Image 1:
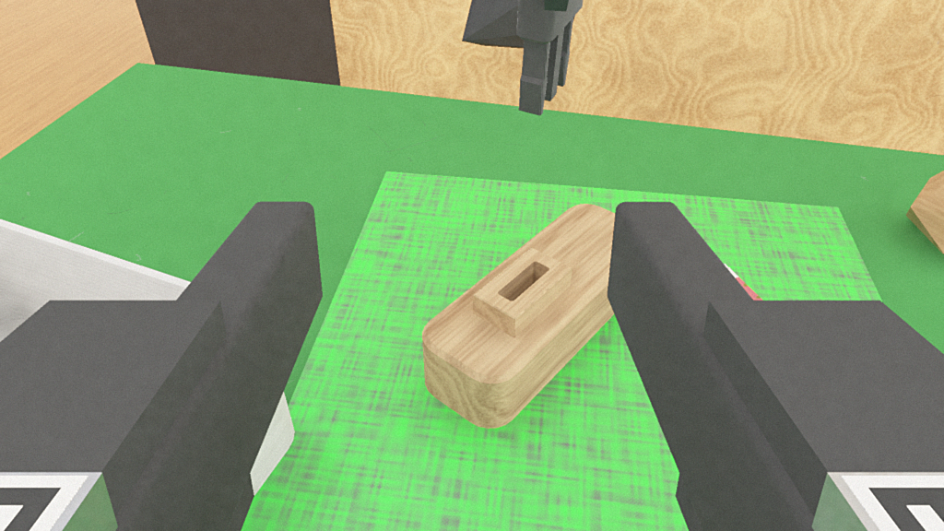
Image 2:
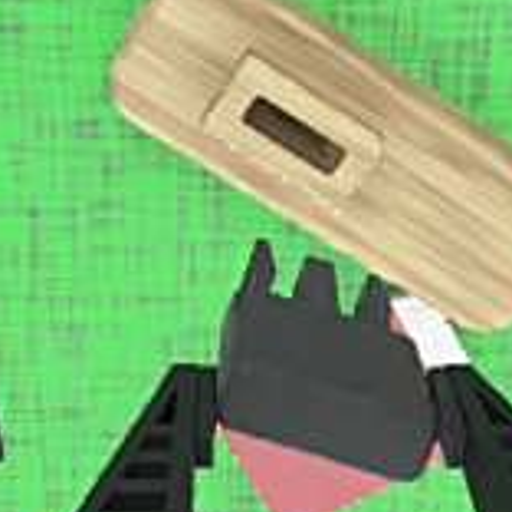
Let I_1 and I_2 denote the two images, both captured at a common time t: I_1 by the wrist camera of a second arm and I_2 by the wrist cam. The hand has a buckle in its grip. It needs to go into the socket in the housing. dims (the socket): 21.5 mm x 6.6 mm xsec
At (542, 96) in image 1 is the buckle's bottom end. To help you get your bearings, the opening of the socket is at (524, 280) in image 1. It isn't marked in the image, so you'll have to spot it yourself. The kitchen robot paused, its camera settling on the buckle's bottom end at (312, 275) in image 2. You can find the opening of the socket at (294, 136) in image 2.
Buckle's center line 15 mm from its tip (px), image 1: (548, 42)
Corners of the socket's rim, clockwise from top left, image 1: (496, 293), (535, 260), (550, 268), (512, 302)
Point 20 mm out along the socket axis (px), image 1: (527, 233)
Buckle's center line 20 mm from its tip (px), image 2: (318, 337)
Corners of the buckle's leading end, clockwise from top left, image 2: (257, 236), (382, 277), (366, 314), (243, 274)
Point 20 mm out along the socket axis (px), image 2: (301, 167)
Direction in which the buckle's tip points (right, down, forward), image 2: [0.02, -0.34, 0.94]
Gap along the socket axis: 68 mm
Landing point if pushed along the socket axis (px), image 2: (284, 141)
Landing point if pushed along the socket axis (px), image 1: (527, 284)

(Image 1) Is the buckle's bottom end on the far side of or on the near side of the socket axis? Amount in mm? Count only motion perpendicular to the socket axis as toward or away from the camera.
2 mm to the near side

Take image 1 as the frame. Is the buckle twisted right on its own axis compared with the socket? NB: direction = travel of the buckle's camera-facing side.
Yes

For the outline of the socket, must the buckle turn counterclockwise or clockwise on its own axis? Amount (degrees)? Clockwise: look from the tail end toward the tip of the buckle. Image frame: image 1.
14 degrees clockwise

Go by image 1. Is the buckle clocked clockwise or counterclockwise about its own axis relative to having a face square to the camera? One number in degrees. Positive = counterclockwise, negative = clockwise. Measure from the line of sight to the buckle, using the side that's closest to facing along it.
-18

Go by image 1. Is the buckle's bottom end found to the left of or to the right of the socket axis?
Right

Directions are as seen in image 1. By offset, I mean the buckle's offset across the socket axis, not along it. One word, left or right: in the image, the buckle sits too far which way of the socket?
right

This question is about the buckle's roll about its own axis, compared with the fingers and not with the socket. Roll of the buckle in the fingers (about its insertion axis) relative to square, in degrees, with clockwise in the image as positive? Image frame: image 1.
19°

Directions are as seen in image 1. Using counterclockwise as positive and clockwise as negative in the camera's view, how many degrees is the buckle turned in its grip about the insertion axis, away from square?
-19°

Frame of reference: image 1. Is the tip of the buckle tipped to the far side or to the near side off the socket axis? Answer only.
Far side

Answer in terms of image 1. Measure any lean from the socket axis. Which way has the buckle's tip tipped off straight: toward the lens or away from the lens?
Away from the lens, by 2°.

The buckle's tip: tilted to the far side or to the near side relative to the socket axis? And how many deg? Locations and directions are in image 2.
1 degree to the near side

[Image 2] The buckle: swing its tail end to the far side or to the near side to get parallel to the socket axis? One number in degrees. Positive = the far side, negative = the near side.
-1

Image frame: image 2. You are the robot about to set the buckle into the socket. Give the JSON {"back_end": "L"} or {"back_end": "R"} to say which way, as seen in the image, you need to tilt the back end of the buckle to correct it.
{"back_end": "R"}
